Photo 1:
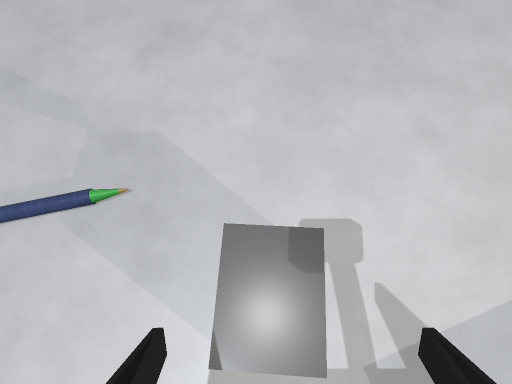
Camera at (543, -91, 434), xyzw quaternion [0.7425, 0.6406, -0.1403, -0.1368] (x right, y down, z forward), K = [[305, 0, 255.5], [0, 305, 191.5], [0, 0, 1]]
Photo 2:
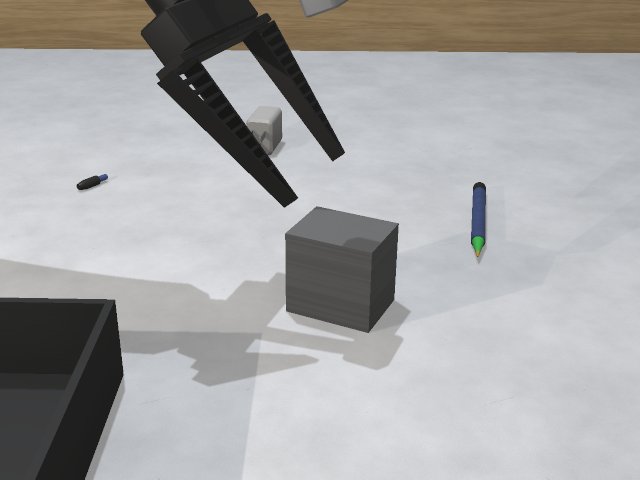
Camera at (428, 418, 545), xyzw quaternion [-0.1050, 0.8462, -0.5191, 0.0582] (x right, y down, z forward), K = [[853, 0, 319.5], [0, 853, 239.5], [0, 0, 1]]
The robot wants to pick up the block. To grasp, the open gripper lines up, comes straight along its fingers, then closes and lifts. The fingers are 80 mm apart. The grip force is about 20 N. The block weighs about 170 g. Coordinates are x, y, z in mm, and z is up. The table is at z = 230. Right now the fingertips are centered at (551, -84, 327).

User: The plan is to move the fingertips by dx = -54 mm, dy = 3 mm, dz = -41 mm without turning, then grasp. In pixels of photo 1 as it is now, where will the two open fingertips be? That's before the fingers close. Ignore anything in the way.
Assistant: (194, 218) and (352, 216)

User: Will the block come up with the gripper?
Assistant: Yes.

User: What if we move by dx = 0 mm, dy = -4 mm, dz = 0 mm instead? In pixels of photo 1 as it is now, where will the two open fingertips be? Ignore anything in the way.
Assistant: (151, 343) and (406, 343)

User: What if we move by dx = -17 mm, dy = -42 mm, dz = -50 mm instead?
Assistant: (109, 309) and (273, 308)
